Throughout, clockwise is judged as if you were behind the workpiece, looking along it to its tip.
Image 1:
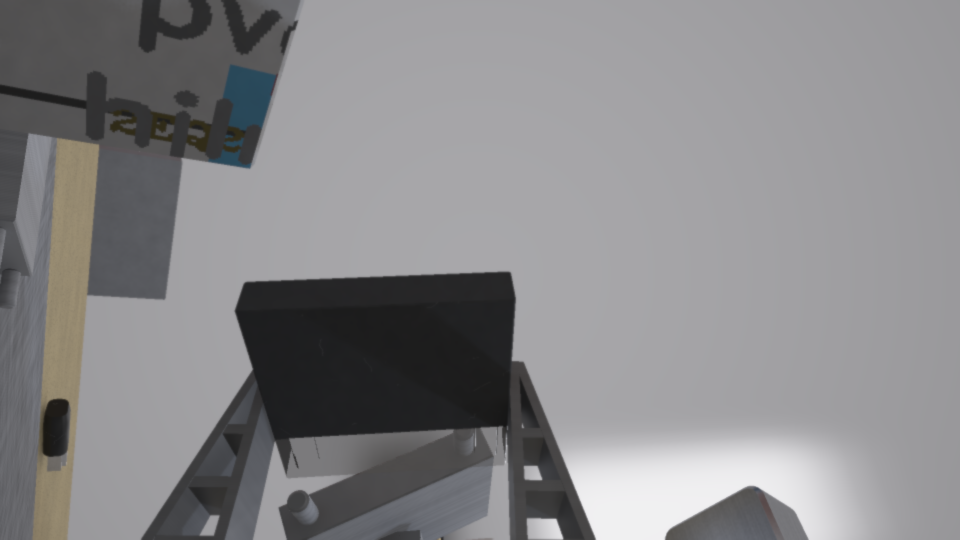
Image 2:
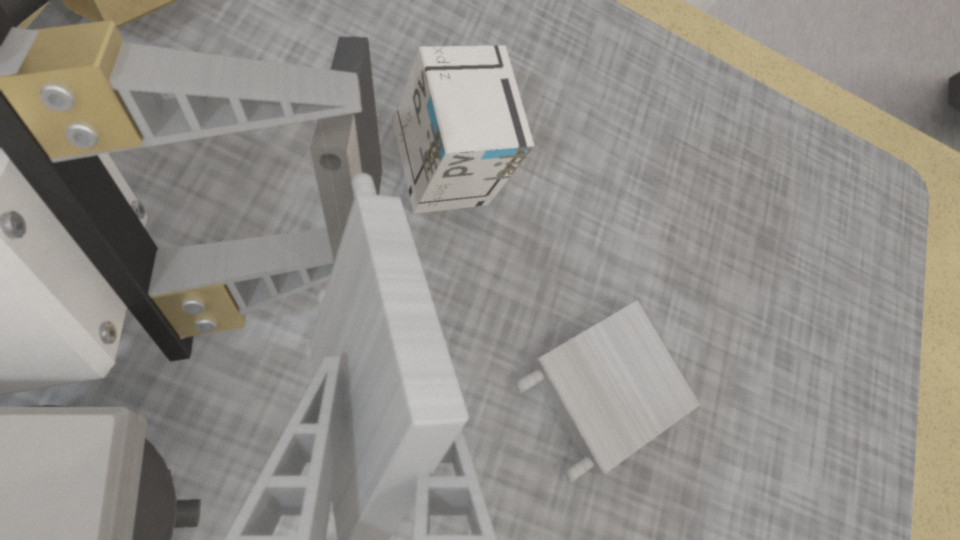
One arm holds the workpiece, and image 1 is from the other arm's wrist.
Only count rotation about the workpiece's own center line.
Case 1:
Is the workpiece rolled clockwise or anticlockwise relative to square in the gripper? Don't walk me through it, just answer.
clockwise

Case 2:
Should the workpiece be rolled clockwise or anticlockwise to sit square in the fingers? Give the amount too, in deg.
anticlockwise, 20 degrees
